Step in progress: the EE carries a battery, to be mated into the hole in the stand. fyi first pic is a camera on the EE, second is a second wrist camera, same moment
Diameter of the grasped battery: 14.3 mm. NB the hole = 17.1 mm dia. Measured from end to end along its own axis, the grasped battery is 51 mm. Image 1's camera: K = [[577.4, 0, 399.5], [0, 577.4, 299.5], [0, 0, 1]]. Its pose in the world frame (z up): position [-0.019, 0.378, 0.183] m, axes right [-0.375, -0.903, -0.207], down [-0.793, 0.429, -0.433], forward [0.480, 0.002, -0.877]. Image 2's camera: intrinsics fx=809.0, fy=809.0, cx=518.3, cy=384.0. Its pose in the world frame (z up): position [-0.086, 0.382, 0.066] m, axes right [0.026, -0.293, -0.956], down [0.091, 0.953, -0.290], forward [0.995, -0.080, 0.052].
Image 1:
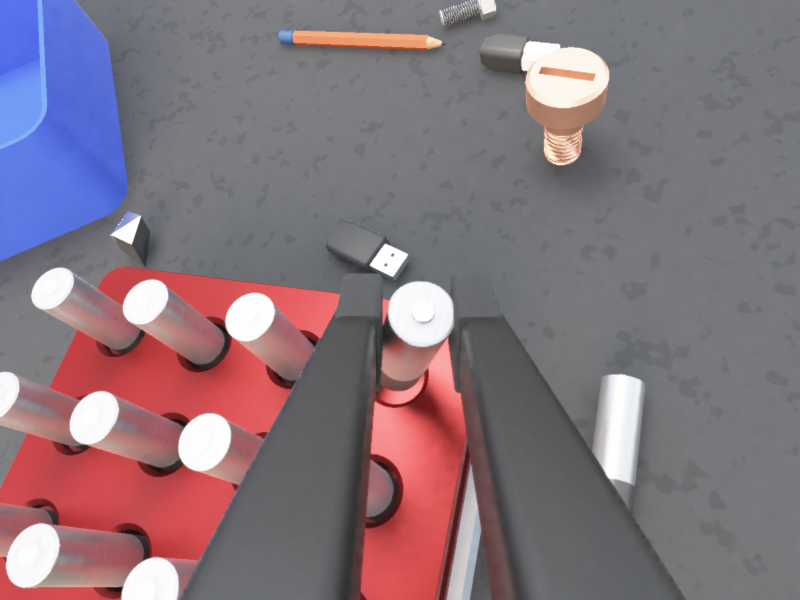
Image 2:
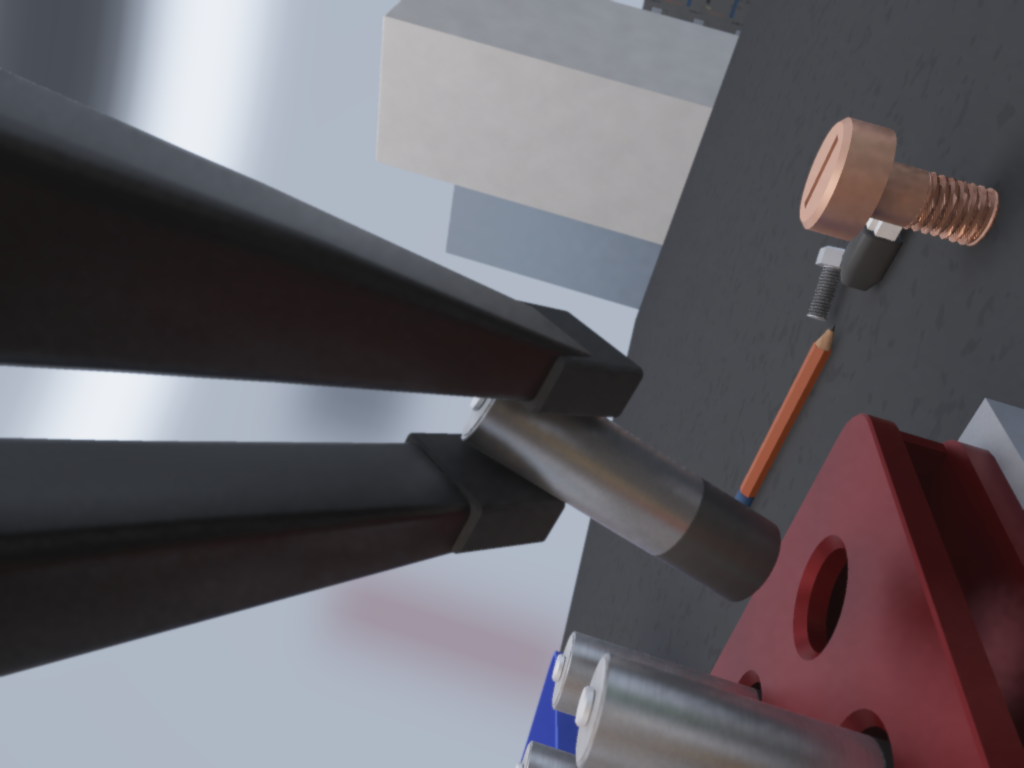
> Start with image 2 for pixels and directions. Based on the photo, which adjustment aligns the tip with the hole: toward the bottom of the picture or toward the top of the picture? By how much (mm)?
Down, 2.0 mm
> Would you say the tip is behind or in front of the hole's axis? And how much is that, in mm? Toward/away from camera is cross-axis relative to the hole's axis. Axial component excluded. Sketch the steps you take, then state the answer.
Image 2: tip at [751, 562], hole at [819, 596]
Image 1: tip at [397, 367], hole at [396, 375]
Let g be the gap along the axis, d the offset away from image 2's camera, and s the offset downward in image 2
s ≈ -2.0 mm
In image 2 it looks 10.8 mm out along the axis: 0.94 g + 0.35 d = 10.8
In image 1 it looks 1.7 mm out along the axis: 0.38 g + 0.92 d + 0.11 s = 1.7
Solving: g = 12.7 mm, d = -3.1 mm
=> In front, 3.1 mm
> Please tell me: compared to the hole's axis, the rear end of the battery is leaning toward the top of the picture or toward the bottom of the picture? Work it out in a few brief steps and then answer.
Tip at [751, 562]
30 mm back along its center line: [595, 466]
If it were straight, that would be at [570, 505]
The difference has a component of 43.7 px toward the top of the picture
At about 6.41 px/mm, that's 43.7 / 6.41 = 6.8 mm
Its rear end leans asin(6.8 / 30) = 13° that way, so its tip points toward the bottom of the picture
=> Up
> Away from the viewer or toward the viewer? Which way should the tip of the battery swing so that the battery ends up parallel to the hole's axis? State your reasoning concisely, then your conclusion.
If it were straight, the battery would be seen about 74° from end-on
It's seen about 61° from end-on
Its rear end leans 74 - 61 = 13° toward the viewer, so its tip points away from the viewer
=> Toward
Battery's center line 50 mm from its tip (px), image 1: [422, 312]
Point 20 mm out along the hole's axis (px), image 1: [380, 352]
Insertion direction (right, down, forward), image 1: [0.21, 0.43, 0.88]
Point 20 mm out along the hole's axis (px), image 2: [699, 559]
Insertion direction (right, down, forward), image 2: [0.96, 0.29, -0.05]
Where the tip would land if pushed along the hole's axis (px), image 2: [829, 586]
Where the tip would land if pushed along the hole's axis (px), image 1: [406, 380]
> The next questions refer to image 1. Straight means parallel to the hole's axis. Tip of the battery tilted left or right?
Left
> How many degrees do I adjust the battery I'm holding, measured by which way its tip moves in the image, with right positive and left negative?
18°
